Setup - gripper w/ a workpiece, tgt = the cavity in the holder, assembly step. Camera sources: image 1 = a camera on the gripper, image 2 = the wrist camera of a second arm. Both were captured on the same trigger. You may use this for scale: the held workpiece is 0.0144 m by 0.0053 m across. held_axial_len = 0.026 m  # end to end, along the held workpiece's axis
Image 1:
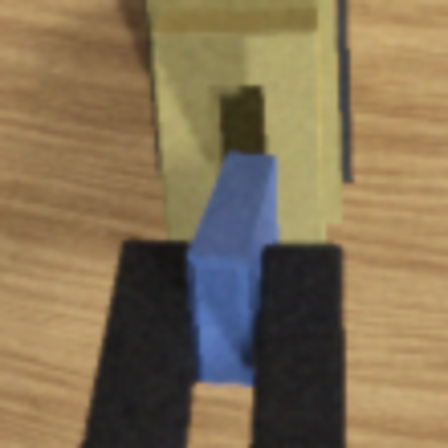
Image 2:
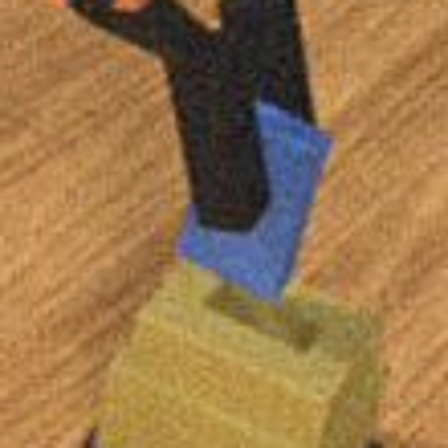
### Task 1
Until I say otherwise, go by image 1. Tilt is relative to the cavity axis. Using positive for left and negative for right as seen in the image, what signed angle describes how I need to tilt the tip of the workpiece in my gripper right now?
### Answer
3.1°

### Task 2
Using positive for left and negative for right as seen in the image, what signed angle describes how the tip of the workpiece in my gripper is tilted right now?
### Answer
-3.1°

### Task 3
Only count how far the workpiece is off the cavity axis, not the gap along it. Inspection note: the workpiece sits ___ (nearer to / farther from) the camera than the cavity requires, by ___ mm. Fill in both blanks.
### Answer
Farther from, 4 mm

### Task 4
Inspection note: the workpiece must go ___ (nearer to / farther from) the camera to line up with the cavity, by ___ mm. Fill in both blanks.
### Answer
Nearer to, 4 mm

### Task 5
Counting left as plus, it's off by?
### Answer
-3 mm

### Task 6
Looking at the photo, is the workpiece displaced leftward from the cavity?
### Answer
No

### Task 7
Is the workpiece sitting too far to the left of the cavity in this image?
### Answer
No
